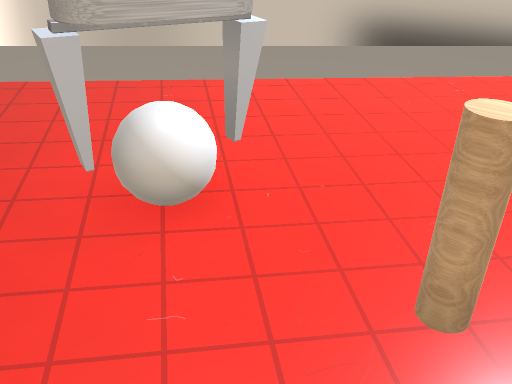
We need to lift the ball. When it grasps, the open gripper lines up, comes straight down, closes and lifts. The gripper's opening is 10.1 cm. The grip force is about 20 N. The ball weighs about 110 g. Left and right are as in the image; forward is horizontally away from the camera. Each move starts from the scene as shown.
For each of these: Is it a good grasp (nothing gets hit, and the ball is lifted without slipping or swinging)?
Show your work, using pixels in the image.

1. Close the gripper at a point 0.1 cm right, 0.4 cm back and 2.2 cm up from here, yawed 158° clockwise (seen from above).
Open fingertips: [101, 147] and [214, 105]
Their height above the table: 5.6 cm
Way in: clear.
The fingers overlap it by 1.4 cm from their tips.
They meet a corner or a slope.
That's too steep for friction to hold.
Answer: No

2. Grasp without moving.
Open fingertips: [91, 166] and [229, 139]
Their height above the table: 3.4 cm
Way in: clear.
The fingers overlap it by 3.6 cm from their tips.
Width at the pads: 7.0 cm
Once gripped, the pads press on it head-on.
Weight: about 110 g
Center of mass: [165, 153], 0.3 cm horizontally from the middle of where it's gripped
The pads can hold that.
Answer: Yes

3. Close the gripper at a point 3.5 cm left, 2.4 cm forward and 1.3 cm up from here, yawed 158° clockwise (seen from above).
Open fingertips: [59, 141] and [171, 102]
Their height above the table: 4.7 cm
Way in: clear.
Between the pads: nothing. They close 0.5 cm to the side of it.
Answer: No

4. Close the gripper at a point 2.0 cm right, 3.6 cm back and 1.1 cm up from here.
Open fingertips: [106, 177] and [257, 145]
Their height above the table: 4.6 cm
Way in: clear.
The fingers overlap it by 0.6 cm from their tips.
They meet a corner or a slope.
That's too steep for friction to hold.
Answer: No

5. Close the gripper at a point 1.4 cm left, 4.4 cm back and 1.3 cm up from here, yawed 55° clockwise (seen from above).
Open fingertips: [63, 145] and [204, 180]
Their height above the table: 4.7 cm
Way in: clear.
Between the pads: nothing. They close 0.3 cm to the side of it.
Answer: No
